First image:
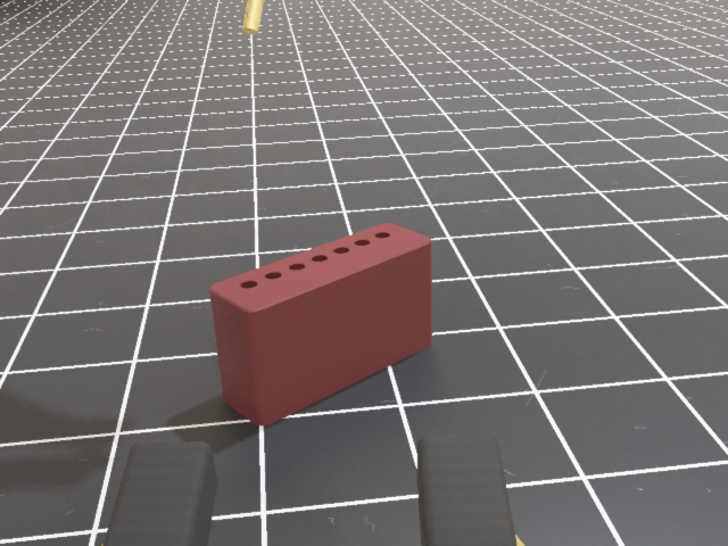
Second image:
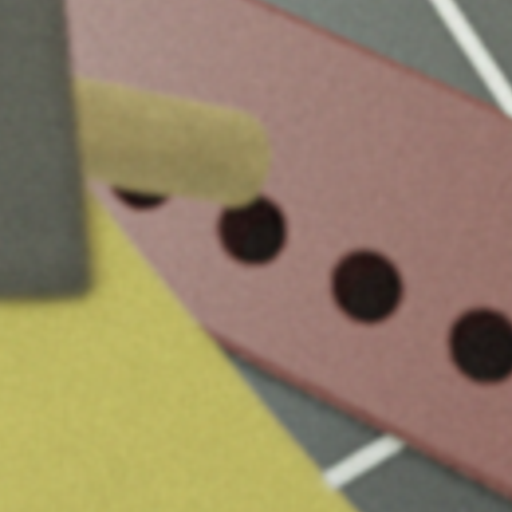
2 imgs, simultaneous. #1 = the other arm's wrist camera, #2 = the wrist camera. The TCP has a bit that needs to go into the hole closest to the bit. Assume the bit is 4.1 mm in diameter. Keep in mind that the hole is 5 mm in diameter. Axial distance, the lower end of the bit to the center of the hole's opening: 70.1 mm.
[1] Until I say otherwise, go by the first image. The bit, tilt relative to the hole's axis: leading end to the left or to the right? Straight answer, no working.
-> left
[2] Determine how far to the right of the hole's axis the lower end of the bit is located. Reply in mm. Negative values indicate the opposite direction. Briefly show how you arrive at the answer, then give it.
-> Leading end at [249, 32], hole at [273, 275]
Gap along the axis ≈ 70.1 mm
Pushed straight in, it lands at [271, 274]
Its miss has a component of 1.6 px to the left
Scale that way ≈ 3.39 px/mm
Offset = 1.6 / 3.39 = 0.5 mm
=> -0.5
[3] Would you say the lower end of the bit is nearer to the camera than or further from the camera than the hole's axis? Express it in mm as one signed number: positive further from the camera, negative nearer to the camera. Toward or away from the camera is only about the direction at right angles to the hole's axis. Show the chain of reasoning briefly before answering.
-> Leading end at [249, 32], hole at [273, 275]
Gap along the axis ≈ 70.1 mm
Pushed straight in, it lands at [271, 274]
Its miss has a component of 1.3 px further from the camera
Scale that way ≈ 1.4 px/mm
Offset = 1.3 / 1.4 = 0.9 mm
=> +0.9
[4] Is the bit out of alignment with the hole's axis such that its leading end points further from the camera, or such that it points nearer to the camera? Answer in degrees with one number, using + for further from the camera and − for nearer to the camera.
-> -27
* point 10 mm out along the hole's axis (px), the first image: [270, 244]
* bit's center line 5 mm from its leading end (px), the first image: [253, 14]
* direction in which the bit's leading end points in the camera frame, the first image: [-0.17, 0.98, -0.06]
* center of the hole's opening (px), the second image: [366, 286]
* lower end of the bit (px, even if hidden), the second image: [239, 159]
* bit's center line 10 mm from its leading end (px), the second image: [93, 130]
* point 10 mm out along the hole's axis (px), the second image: [355, 272]
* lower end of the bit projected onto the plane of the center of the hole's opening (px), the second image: [359, 299]
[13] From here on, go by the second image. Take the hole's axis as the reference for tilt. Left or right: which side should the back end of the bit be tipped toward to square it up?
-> Right
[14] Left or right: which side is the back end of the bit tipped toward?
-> Left
